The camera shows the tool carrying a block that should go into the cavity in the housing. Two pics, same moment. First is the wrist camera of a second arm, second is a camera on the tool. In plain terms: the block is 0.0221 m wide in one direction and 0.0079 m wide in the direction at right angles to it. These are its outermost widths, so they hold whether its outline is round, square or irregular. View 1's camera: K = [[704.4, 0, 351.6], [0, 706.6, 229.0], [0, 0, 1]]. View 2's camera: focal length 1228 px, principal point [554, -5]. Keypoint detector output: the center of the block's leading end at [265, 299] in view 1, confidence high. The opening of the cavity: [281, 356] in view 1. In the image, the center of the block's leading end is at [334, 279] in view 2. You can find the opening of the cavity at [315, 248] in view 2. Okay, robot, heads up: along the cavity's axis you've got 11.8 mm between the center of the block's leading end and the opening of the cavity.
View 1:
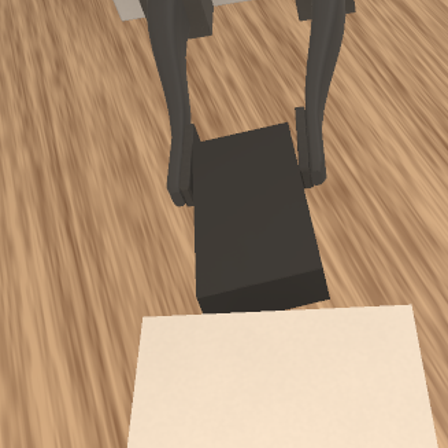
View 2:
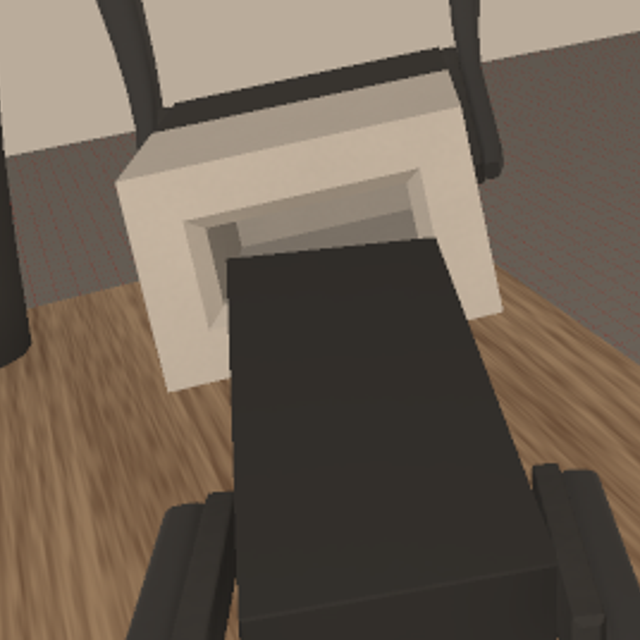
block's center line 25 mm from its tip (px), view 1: [253, 213]
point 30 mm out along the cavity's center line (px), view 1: [276, 220]
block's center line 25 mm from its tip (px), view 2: [361, 416]
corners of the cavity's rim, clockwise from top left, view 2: [203, 233], [407, 187], [423, 263], [222, 311]
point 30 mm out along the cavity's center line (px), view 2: [301, 352]
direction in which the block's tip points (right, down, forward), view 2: [-0.26, -0.27, 0.93]
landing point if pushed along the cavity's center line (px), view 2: [336, 245]
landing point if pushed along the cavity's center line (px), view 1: [266, 357]

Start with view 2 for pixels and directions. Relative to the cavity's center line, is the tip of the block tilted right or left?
left

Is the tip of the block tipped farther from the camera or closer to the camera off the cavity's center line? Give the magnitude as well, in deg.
8.5° closer

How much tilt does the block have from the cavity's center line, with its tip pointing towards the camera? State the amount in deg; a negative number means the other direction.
8.5

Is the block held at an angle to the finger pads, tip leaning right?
no

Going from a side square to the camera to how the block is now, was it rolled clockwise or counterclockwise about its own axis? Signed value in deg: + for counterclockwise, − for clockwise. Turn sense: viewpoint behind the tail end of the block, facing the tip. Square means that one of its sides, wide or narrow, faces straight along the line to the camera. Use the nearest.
-8.3

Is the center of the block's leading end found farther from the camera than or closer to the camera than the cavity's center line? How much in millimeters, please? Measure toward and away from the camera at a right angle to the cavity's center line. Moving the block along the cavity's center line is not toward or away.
0.6 mm closer

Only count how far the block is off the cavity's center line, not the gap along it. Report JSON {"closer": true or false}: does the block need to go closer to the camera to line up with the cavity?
{"closer": false}

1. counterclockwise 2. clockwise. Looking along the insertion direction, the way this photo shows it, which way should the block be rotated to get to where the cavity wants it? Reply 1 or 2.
1
